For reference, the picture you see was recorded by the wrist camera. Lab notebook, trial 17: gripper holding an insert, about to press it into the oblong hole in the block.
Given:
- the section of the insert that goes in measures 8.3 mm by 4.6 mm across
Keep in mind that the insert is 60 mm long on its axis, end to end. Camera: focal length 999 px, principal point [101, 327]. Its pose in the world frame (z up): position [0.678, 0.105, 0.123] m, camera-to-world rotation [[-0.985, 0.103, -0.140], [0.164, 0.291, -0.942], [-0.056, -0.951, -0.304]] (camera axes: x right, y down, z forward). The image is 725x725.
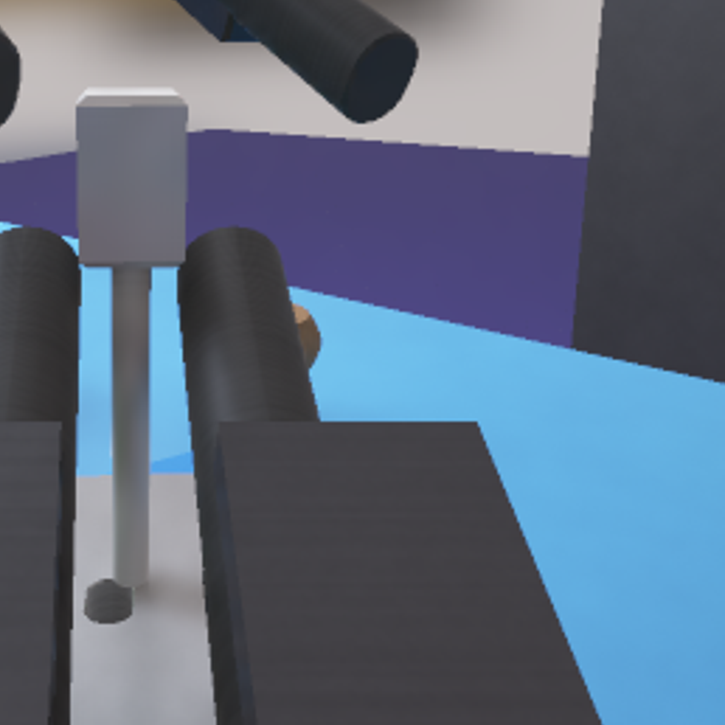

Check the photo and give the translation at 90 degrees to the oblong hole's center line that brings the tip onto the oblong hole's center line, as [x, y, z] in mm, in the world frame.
[3.4, 3.9, 0.0]
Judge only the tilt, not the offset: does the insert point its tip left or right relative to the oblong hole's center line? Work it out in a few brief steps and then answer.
Tip at [130, 572]
50 mm back along its center line: [130, 183]
If it were straight, that would be at [109, 184]
The difference has a component of 21.2 px right
At about 8.86 px/mm, that's 21.2 / 8.86 = 2.4 mm
Its top leans asin(2.4 / 50) = 3° that way, so its tip points left
=> left
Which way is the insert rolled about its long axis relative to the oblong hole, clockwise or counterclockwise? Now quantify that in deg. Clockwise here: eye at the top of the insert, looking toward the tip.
3 degrees counterclockwise
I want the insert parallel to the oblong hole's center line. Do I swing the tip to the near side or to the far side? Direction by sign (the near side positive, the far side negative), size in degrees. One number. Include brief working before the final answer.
If it were straight, the insert would be seen about 58° from end-on
It's seen about 58° from end-on
Its top leans 58 - 58 = 0°
=> 0
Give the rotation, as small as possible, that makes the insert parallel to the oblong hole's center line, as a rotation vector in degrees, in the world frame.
[1, 3, 0]
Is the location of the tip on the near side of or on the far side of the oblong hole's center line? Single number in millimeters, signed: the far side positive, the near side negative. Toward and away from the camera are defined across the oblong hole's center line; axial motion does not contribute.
4.3
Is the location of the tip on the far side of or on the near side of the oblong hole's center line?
far side
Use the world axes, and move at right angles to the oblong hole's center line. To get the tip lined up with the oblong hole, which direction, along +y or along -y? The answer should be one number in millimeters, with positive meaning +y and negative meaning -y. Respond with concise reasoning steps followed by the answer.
Move right ≈ -2.8 mm, along [-0.99, 0.15, 0.00]
Move to the far side ≈ -4.3 mm, along [-0.15, -0.99, 0.00]
y: -2.8 × 0.15 + -4.3 × -0.99 = 3.8 mm
=> 3.8
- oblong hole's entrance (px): [109, 600]
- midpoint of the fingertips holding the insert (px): [128, 276]
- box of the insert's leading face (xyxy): [116, 557, 144, 587]
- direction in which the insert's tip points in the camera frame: [0.01, 0.95, 0.31]
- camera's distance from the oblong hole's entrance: 12.9 cm
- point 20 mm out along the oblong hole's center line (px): [100, 453]
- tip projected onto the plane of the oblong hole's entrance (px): [130, 580]
